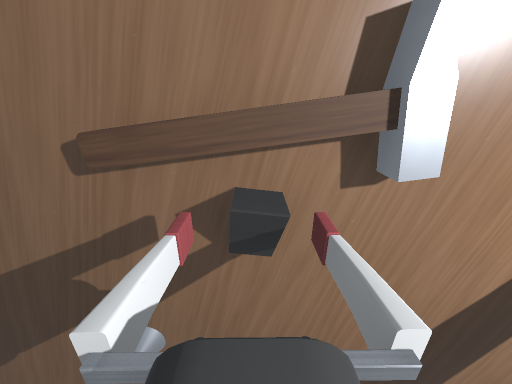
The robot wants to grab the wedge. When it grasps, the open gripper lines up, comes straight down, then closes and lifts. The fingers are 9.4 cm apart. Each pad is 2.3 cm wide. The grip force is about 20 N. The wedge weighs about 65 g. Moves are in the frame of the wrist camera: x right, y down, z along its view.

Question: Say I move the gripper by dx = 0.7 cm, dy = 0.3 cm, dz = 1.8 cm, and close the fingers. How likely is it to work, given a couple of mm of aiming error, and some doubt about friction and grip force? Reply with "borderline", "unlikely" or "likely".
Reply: likely

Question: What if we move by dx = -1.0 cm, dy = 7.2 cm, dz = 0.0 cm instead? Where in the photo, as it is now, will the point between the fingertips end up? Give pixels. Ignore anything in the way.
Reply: (240, 318)

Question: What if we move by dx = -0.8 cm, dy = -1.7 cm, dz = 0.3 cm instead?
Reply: (242, 204)

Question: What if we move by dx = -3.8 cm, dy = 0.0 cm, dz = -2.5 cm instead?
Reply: (194, 232)

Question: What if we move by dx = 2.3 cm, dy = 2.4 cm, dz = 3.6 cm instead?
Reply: (277, 245)

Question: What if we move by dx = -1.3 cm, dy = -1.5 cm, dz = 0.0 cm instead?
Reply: (236, 207)
